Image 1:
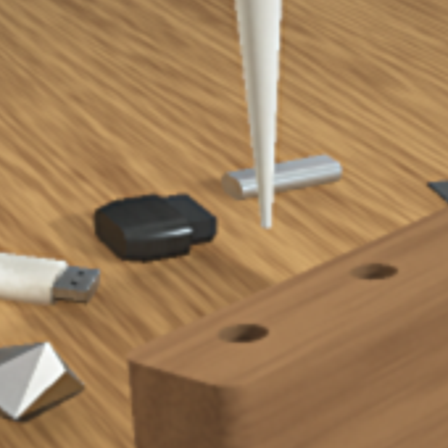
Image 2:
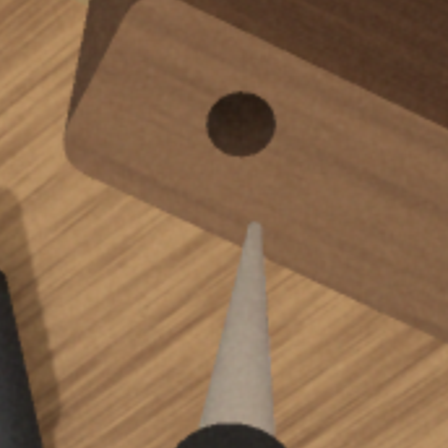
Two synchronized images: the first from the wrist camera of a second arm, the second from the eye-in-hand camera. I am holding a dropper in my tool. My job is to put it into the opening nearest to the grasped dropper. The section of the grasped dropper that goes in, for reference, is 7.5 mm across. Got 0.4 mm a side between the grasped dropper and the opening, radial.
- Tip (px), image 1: [266, 226]
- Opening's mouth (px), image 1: [242, 333]
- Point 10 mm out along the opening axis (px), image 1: [239, 274]
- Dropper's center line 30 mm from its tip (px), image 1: [259, 40]
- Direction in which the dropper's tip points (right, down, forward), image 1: [0.07, 0.90, 0.44]
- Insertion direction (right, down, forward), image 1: [0.08, 0.93, 0.35]
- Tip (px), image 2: [255, 228]
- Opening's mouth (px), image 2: [241, 124]
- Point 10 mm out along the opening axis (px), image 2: [243, 159]
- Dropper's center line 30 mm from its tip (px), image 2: [240, 389]
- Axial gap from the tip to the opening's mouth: 17.8 mm
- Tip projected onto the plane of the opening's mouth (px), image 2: [249, 160]
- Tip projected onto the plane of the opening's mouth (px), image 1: [272, 332]
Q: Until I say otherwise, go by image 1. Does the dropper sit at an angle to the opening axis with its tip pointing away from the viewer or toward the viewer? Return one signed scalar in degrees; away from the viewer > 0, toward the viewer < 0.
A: +5
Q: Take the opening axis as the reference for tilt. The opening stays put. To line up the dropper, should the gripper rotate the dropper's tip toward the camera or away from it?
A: Rotate the tip 5° toward the camera.
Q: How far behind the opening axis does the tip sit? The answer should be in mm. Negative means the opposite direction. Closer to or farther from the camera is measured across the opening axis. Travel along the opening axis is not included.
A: -0.2
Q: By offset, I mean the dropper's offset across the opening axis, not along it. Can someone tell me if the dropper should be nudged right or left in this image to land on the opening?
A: It should be nudged left.
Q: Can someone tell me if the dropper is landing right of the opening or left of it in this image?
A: It's landing right of it.
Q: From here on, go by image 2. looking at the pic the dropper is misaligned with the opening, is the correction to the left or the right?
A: to the left
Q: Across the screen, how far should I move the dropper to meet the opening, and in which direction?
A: 0.6 mm to the left
